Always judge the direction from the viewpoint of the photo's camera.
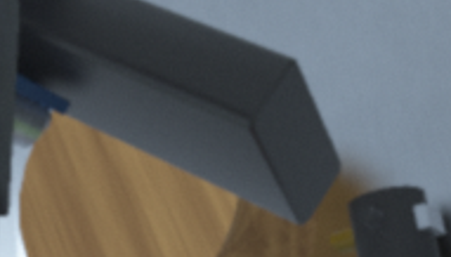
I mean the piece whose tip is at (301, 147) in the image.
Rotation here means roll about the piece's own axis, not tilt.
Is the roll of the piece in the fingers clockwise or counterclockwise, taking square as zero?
Clockwise
